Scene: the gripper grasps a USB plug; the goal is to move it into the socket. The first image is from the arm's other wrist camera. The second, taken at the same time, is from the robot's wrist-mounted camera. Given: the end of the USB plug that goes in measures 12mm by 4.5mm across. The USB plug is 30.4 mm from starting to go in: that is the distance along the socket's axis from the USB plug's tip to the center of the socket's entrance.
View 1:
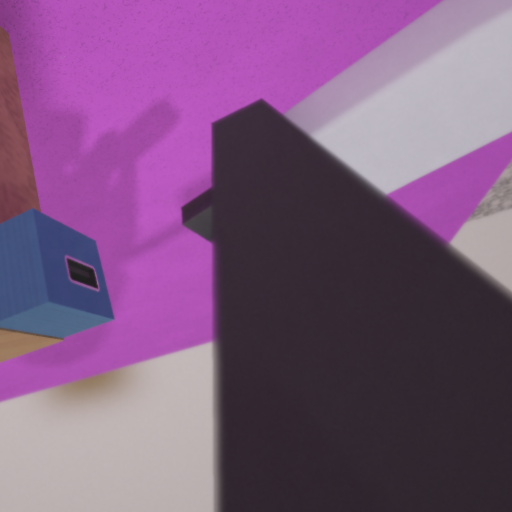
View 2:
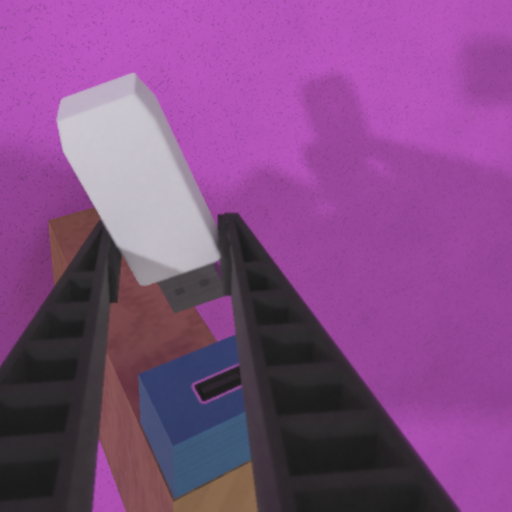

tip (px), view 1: [204, 230]
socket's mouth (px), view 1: [82, 273]
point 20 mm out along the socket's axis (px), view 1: [162, 241]
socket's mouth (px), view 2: [222, 383]
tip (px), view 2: [200, 296]
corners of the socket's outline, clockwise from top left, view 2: [193, 385], [240, 364], [251, 380], [202, 402]
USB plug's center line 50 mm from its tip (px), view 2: [104, 111]
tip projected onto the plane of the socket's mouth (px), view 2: [201, 409]
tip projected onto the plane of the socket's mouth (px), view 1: [69, 284]
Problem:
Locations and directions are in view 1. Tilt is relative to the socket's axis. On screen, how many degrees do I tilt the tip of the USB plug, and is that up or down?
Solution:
8°, up
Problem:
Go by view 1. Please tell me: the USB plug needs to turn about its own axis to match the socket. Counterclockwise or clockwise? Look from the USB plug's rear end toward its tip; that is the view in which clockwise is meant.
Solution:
counterclockwise
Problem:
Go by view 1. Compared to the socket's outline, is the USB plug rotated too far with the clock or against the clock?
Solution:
with
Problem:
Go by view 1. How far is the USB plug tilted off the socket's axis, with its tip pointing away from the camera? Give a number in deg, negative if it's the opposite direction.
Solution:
20
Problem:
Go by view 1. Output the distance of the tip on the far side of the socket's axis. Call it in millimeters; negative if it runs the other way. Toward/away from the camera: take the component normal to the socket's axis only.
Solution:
-8.2
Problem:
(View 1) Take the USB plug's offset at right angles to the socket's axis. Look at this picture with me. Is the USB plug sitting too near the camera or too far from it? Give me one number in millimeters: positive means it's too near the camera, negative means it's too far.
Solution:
+8.2 mm
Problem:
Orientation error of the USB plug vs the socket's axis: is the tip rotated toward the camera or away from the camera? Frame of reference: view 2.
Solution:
away
